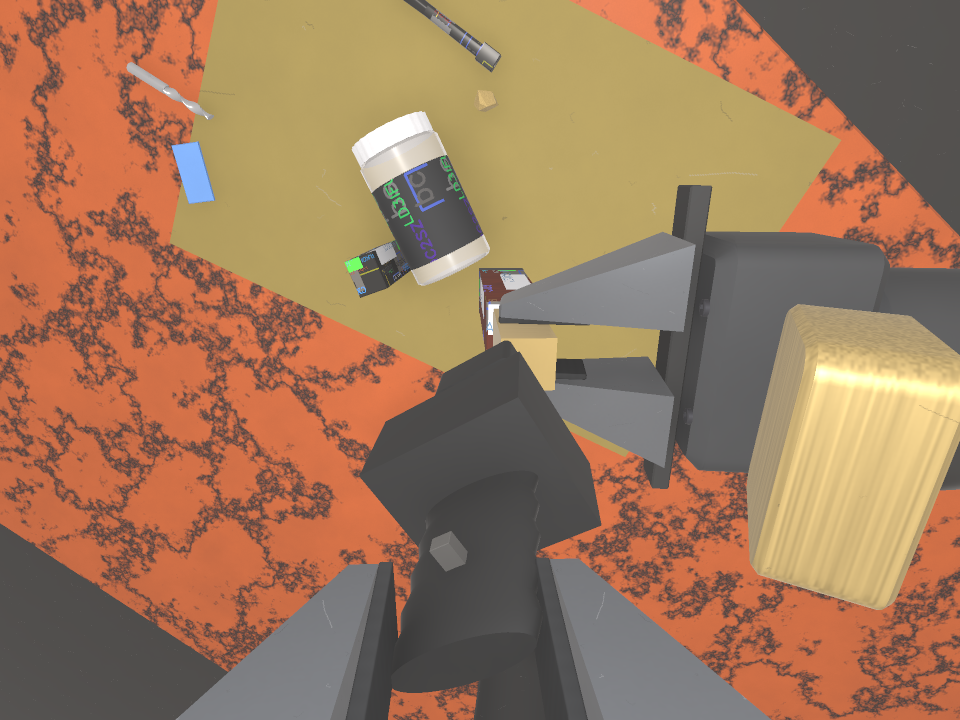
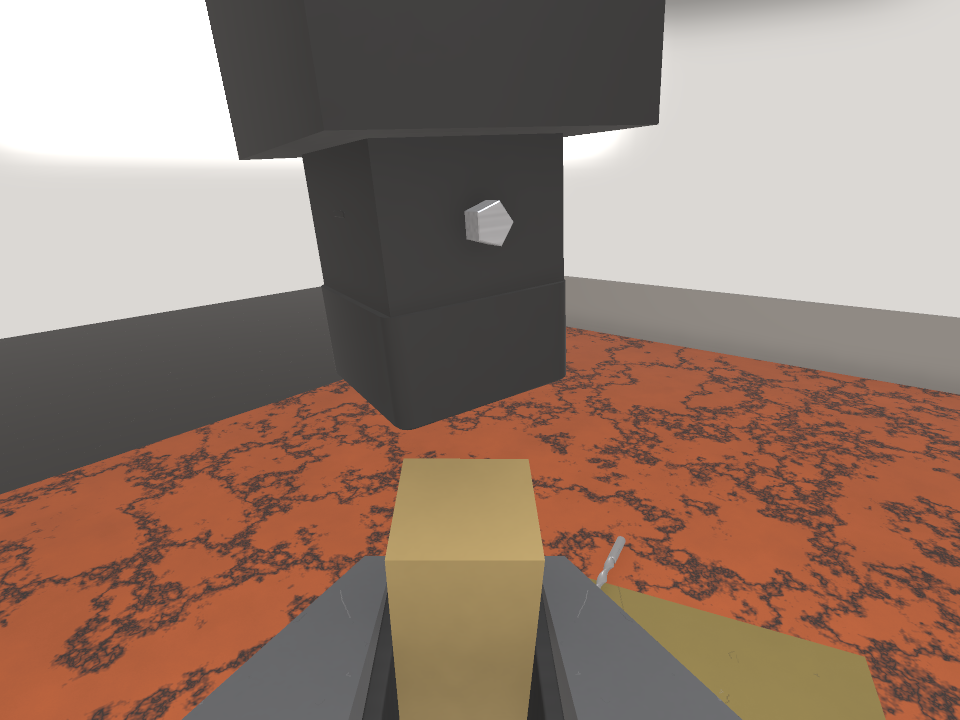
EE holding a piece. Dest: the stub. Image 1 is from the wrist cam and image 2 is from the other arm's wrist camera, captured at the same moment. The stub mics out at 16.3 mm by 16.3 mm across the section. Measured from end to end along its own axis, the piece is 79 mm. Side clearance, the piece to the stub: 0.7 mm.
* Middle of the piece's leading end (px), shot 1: x=494, y=388
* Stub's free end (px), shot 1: x=528, y=365
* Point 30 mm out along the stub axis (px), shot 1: x=544, y=408
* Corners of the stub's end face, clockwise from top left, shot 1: x=501, y=338, x=557, y=338, x=554, y=390, x=500, y=391
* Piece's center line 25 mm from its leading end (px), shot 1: x=488, y=438
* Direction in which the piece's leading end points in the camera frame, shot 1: [0.08, -0.41, 0.91]
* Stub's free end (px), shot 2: x=465, y=503
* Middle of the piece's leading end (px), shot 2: x=445, y=374
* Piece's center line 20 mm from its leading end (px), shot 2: x=430, y=207
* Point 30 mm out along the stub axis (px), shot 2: x=468, y=247
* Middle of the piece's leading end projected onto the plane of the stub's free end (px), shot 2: x=446, y=446
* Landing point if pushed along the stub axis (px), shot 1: x=491, y=373
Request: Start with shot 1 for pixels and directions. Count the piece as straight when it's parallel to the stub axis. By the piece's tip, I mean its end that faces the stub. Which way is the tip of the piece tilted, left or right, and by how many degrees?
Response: Right, 8 degrees
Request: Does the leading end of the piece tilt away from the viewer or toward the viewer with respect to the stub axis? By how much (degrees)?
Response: 3° toward
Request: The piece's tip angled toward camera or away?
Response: toward
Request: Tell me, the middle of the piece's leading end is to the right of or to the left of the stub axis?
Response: Left
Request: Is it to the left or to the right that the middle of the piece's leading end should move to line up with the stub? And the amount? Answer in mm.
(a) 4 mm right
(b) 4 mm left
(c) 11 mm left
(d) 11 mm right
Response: d
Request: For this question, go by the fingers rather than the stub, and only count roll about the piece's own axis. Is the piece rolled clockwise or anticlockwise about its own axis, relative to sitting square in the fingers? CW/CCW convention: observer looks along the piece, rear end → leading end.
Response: Anticlockwise
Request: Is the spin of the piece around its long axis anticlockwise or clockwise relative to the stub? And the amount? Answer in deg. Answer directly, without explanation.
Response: 32° anticlockwise
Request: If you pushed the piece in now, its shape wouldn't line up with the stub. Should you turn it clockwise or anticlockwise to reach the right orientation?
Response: Turn it clockwise.
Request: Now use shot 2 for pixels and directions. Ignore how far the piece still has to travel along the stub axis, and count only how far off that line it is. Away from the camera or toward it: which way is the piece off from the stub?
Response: away
